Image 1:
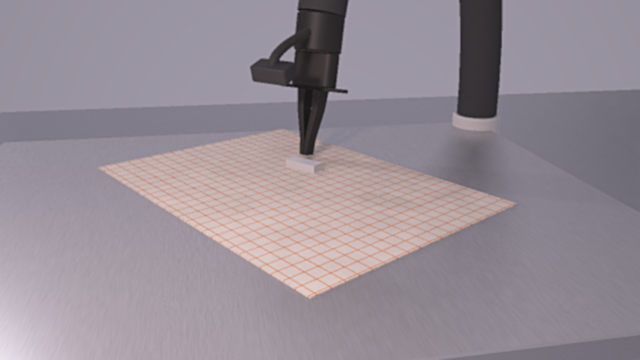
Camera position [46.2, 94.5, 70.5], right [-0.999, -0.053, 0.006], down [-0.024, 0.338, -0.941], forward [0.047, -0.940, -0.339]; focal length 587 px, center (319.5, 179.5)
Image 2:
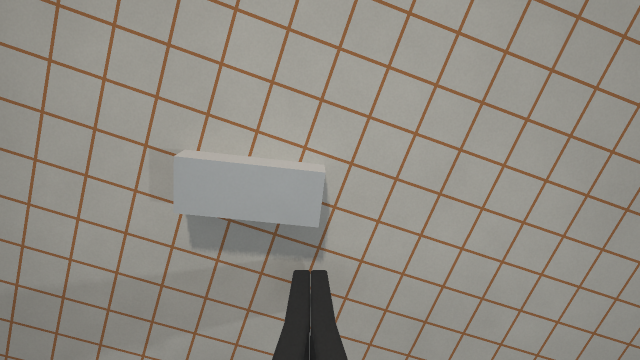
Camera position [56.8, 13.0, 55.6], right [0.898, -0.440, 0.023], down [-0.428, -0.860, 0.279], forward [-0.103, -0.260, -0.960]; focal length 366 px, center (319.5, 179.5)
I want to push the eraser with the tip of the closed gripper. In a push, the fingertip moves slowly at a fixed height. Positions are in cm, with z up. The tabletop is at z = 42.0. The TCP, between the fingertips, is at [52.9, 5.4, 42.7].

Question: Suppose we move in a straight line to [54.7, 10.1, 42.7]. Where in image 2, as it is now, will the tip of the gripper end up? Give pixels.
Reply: [295, 174]

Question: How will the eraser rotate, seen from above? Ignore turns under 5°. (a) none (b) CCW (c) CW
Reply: b
